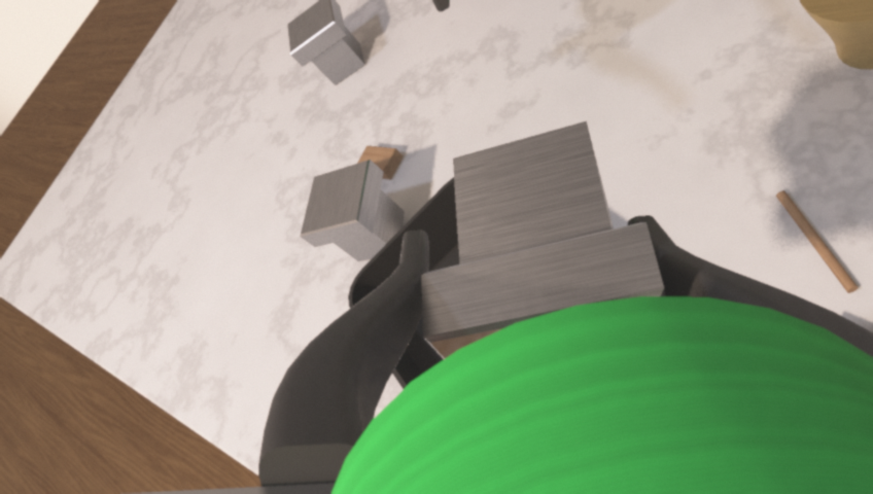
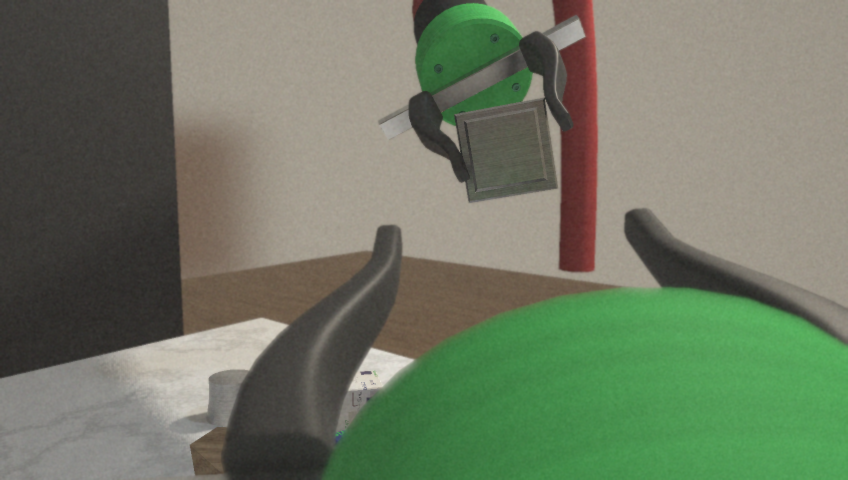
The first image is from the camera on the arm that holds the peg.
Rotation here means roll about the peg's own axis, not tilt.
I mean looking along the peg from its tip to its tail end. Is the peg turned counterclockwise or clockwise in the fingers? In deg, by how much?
17 degrees clockwise
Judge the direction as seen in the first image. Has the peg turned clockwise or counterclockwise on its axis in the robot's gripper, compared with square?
Counterclockwise
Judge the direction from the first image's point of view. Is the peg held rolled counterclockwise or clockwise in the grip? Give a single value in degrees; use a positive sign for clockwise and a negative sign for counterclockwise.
-17
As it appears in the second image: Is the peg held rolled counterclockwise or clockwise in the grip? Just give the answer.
Clockwise
